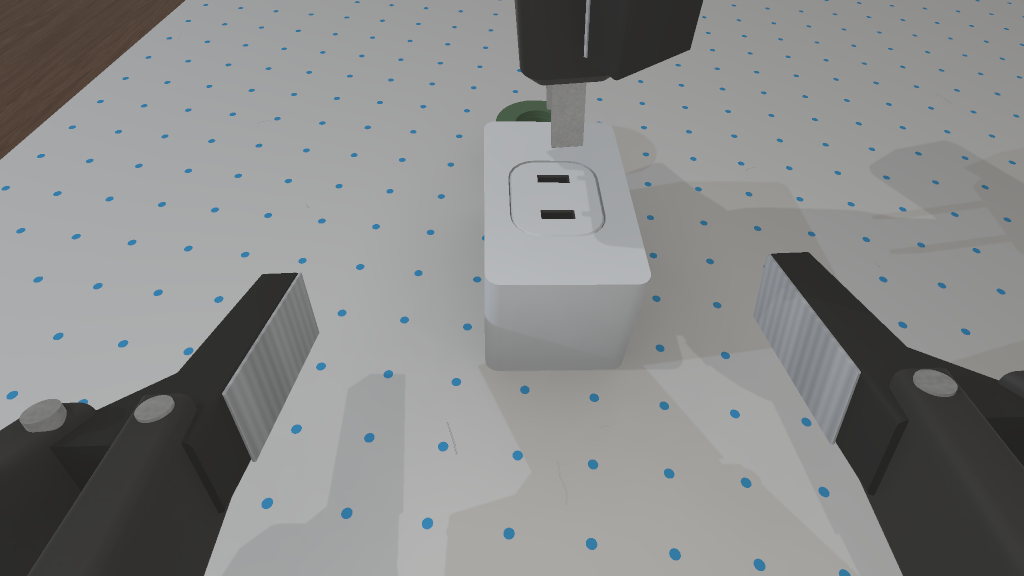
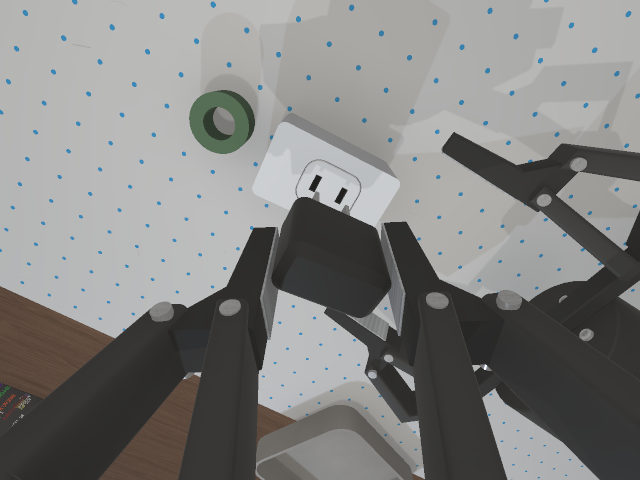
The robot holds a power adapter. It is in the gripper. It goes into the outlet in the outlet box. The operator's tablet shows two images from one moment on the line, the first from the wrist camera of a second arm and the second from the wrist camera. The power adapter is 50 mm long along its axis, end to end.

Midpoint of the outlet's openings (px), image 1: (555, 196)
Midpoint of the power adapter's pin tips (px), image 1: (564, 126)
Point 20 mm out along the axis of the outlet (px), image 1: (564, 121)
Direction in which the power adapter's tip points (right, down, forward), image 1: [0.05, 0.61, 0.79]
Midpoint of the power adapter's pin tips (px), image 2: (328, 204)
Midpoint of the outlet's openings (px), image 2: (328, 189)
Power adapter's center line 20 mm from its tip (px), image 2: (329, 231)
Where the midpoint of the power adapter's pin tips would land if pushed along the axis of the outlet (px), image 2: (328, 189)
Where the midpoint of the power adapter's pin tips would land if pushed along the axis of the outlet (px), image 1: (555, 196)
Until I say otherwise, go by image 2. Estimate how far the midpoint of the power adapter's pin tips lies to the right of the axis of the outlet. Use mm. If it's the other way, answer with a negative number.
0
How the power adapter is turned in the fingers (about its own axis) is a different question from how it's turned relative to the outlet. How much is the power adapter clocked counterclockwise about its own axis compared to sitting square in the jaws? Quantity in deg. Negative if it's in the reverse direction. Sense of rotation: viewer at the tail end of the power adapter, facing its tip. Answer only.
-29
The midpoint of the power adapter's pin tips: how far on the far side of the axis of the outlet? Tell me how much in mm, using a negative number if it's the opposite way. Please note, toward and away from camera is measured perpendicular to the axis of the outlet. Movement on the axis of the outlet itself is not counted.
0
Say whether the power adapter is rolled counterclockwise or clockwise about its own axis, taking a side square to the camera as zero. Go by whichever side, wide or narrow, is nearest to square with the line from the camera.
Clockwise
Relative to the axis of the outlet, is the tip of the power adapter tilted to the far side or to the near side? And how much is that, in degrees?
Near side, 6 degrees
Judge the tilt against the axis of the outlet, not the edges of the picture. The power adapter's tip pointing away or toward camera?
toward
